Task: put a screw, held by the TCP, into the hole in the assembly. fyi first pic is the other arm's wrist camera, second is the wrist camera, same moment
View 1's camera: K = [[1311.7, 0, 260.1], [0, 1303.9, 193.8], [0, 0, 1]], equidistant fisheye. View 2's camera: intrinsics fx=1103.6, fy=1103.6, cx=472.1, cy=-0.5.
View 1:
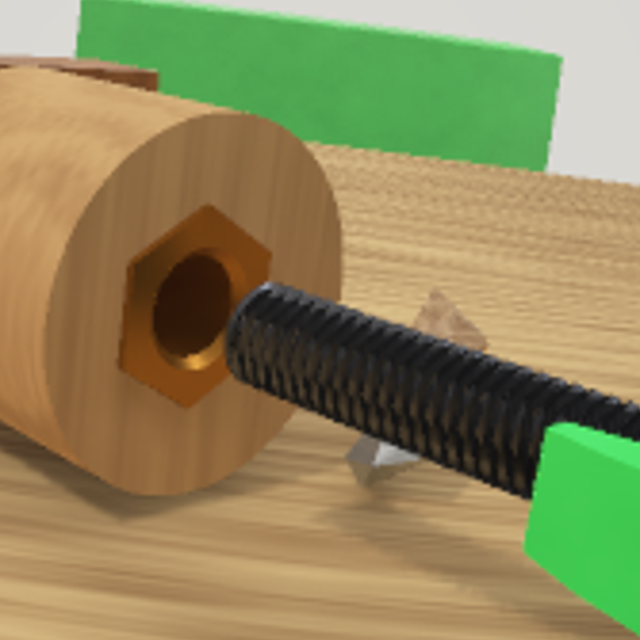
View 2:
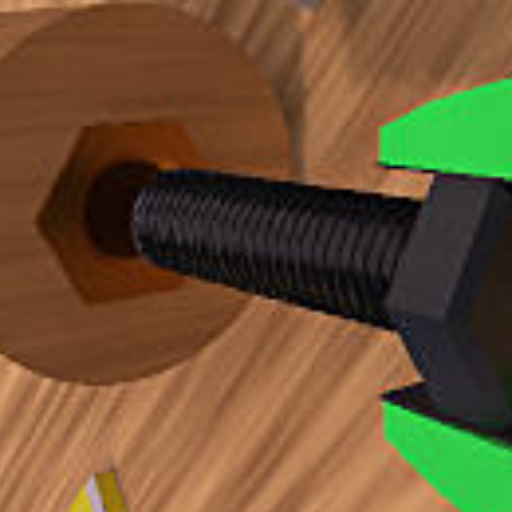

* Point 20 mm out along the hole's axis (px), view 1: (275, 338)
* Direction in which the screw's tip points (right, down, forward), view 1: [-0.70, -0.20, 0.69]
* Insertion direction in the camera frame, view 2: [-0.69, 0.04, 0.72]
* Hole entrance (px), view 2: (135, 209)
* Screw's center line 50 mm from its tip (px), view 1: (484, 417)
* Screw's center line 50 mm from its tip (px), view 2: (334, 250)
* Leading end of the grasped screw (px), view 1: (261, 332)
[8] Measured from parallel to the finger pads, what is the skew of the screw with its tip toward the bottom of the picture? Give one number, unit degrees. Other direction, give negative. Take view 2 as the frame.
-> 0.0
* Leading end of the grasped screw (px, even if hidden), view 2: (176, 218)
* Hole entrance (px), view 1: (200, 309)
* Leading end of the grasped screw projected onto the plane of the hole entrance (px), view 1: (200, 309)
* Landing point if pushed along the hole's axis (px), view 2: (135, 209)
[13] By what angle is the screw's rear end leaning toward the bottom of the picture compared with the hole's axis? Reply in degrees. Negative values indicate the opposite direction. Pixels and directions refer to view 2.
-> 0.0
